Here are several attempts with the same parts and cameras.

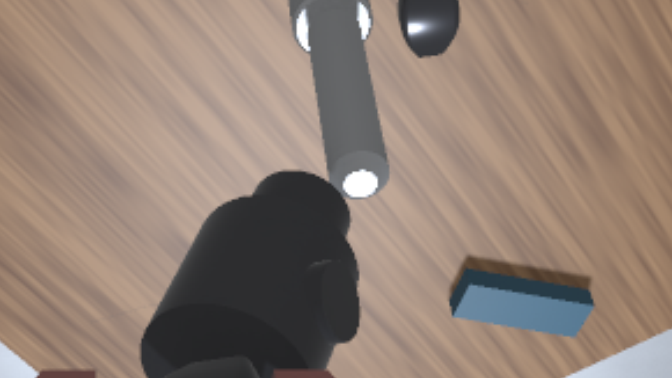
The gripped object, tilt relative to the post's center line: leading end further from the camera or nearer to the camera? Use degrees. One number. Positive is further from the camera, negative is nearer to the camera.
+5

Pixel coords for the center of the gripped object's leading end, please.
[301, 211]

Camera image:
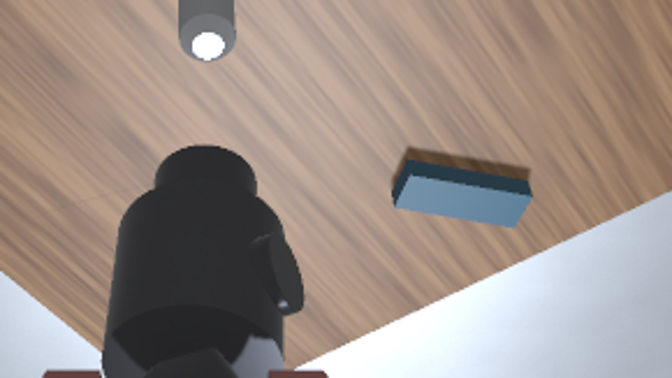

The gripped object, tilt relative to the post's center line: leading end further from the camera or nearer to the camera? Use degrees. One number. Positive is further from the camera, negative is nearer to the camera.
+1

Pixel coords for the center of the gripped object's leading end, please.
[205, 182]

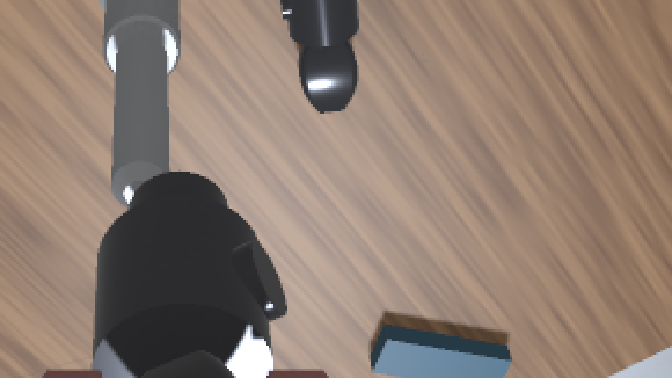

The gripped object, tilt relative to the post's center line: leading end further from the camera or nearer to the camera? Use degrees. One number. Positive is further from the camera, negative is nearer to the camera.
0

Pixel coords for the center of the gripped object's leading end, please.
[178, 211]

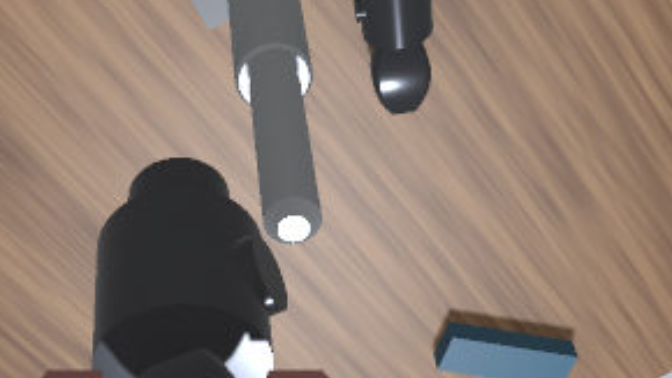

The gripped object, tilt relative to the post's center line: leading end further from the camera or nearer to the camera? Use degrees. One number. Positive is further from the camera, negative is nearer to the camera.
-3

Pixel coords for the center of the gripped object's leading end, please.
[178, 196]

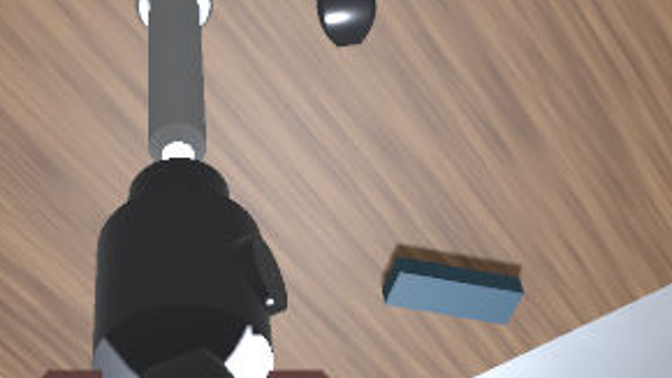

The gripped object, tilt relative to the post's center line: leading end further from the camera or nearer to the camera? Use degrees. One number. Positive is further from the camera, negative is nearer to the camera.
0

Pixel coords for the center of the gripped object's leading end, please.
[178, 196]

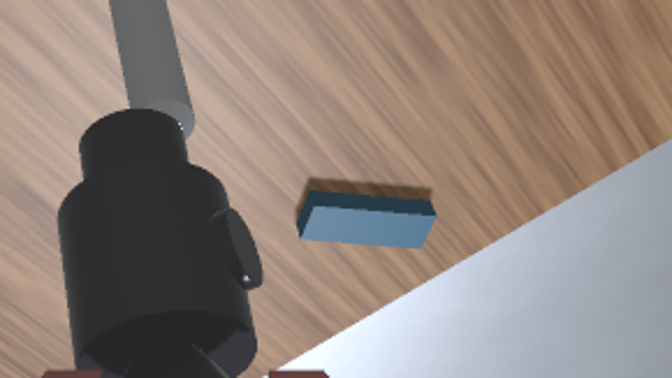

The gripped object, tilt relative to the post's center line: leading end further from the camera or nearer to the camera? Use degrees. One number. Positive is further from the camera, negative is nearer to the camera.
-12

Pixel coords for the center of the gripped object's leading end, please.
[131, 141]
